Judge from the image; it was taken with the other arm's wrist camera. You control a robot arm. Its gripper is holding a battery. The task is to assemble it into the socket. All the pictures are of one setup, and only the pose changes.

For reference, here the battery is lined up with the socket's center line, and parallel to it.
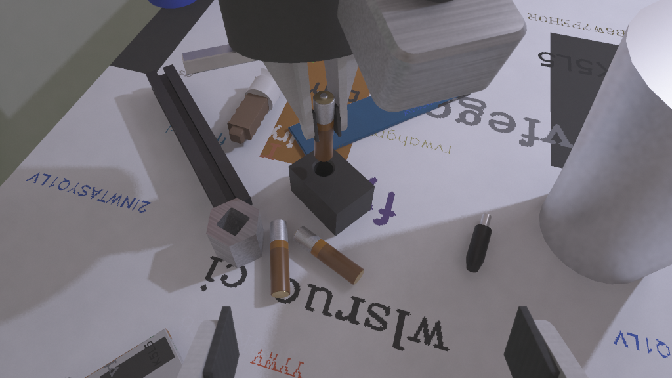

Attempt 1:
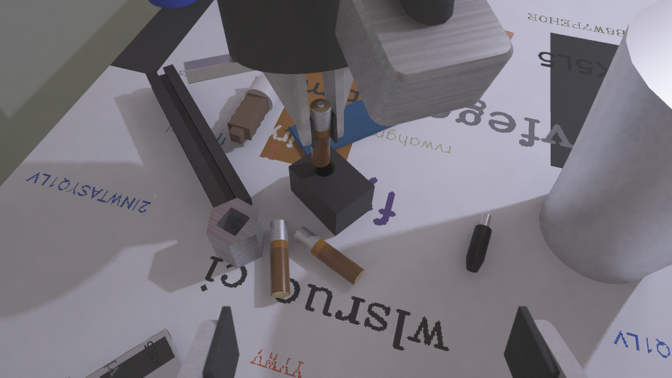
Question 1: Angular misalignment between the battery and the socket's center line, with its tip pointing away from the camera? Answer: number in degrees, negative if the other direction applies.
0
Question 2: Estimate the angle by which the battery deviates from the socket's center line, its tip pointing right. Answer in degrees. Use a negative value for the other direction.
0
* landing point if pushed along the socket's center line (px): [320, 166]
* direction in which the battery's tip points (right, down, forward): [-0.03, 0.57, 0.82]

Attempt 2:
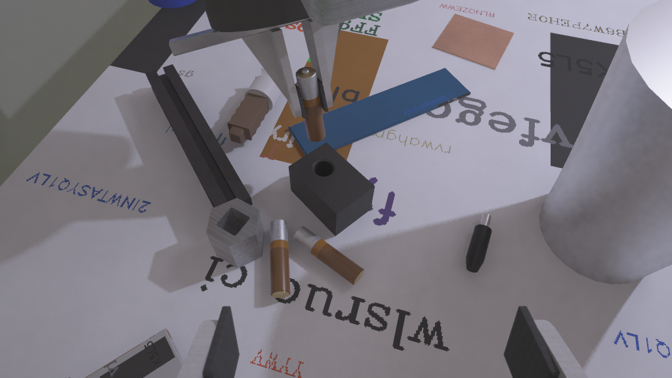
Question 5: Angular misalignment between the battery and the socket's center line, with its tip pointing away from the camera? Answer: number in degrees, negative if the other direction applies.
-6
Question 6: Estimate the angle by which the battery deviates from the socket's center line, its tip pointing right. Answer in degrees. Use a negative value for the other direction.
+7
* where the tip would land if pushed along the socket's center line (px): [316, 149]
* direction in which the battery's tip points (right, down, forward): [0.09, 0.65, 0.76]

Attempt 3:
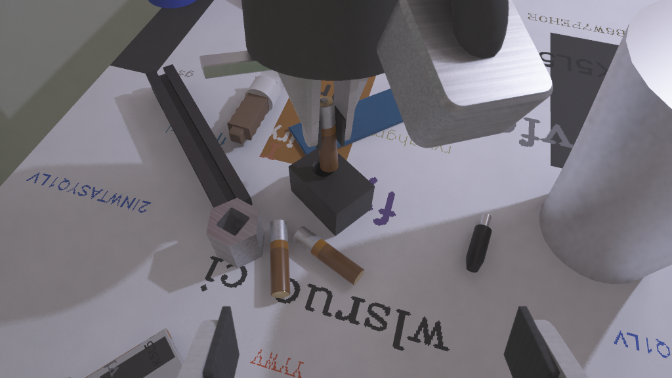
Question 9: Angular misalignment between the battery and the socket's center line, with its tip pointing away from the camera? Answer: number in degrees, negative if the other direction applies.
-12
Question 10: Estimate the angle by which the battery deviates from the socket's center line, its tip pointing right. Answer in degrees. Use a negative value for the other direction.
+4
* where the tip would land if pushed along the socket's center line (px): [329, 170]
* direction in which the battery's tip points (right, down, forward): [0.05, 0.72, 0.69]

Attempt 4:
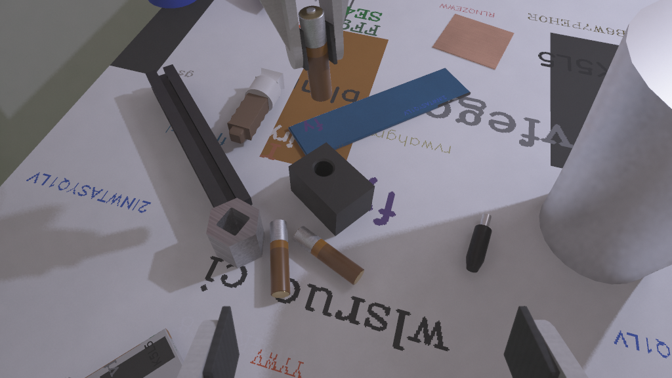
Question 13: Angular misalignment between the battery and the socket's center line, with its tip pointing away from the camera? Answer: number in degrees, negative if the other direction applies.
-2
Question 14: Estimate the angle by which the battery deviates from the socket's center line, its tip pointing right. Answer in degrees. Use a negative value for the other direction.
+6
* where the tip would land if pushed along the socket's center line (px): [321, 163]
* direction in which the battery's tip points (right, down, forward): [0.07, 0.59, 0.81]

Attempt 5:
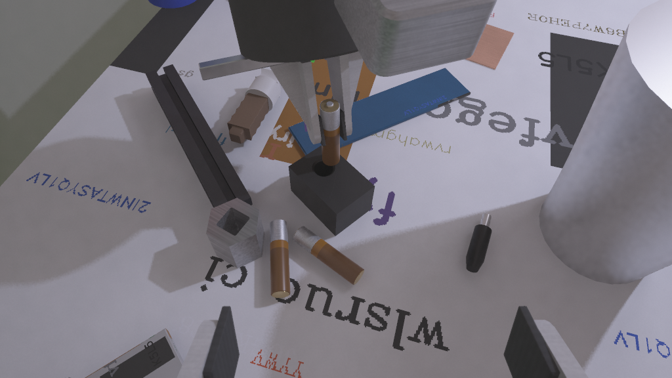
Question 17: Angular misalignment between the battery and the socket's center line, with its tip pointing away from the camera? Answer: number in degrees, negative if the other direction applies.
-1
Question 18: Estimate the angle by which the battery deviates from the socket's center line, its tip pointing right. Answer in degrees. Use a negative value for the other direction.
+2
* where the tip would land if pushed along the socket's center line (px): [331, 159]
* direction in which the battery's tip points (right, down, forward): [0.00, 0.58, 0.82]
